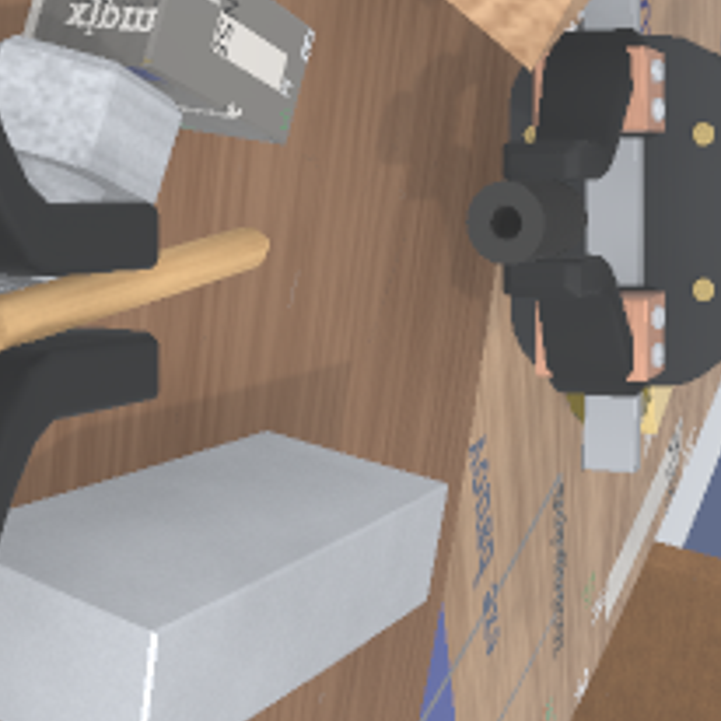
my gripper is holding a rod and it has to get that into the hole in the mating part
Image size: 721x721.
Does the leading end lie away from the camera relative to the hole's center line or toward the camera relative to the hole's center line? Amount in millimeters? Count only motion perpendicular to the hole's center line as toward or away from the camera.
Away, 7.4 mm
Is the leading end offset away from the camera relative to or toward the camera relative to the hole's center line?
Away
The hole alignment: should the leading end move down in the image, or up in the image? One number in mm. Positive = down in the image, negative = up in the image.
0.8
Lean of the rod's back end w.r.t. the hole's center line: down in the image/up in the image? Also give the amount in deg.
Down, 6.1°
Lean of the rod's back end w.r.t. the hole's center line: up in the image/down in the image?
Down
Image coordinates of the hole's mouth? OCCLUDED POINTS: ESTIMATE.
(504, 222)
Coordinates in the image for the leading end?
(261, 243)
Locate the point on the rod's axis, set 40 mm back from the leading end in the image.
(54, 306)
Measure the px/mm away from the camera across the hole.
5.4
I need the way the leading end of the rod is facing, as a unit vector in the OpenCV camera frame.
[0.54, -0.16, 0.82]
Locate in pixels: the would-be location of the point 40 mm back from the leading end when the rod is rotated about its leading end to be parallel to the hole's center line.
(52, 264)
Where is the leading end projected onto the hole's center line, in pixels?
(312, 244)
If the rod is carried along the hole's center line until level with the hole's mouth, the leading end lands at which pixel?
(465, 222)
